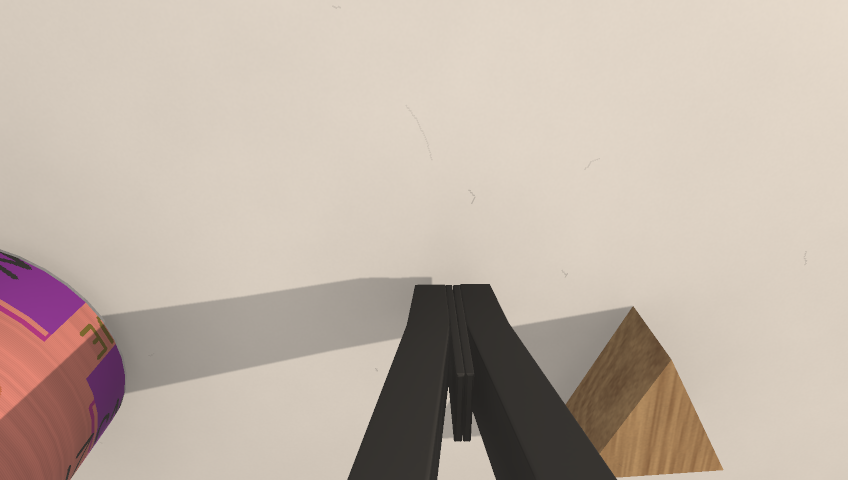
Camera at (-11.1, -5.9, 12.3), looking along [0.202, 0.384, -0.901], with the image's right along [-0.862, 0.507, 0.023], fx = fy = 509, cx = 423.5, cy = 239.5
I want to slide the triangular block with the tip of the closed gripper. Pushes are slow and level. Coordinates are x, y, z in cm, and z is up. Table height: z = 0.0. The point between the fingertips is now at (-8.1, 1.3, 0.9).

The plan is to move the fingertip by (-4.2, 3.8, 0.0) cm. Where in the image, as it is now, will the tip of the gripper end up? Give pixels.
(650, 345)

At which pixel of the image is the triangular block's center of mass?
(639, 407)

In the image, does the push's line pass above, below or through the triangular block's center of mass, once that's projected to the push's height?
Above it

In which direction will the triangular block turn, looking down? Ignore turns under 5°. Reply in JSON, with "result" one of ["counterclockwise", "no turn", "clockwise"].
{"result": "clockwise"}
